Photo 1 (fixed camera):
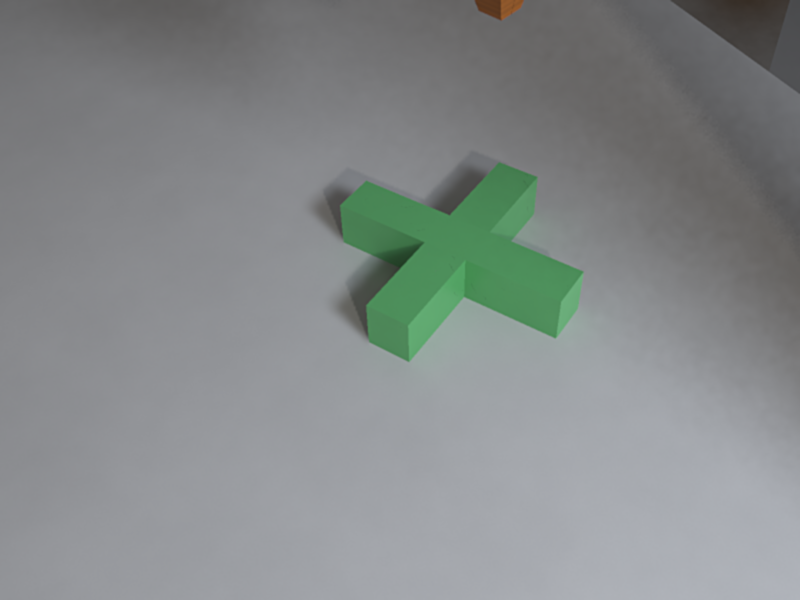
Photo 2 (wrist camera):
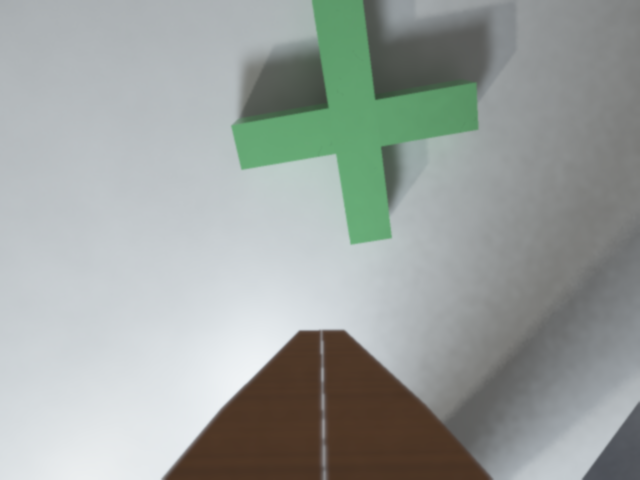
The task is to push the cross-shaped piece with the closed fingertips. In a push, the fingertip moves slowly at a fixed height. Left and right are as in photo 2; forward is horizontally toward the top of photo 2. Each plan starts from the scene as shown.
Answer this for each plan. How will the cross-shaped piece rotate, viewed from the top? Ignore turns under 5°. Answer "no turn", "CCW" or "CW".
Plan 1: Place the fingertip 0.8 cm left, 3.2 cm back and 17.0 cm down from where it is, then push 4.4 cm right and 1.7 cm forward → CCW
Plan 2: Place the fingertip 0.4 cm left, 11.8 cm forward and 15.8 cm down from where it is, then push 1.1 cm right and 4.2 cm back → no turn
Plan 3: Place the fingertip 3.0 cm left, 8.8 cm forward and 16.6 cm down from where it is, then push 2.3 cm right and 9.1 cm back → CCW
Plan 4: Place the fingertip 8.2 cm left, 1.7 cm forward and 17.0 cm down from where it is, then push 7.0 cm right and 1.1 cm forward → no turn
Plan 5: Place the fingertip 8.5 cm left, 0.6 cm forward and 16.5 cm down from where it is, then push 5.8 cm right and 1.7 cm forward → no turn
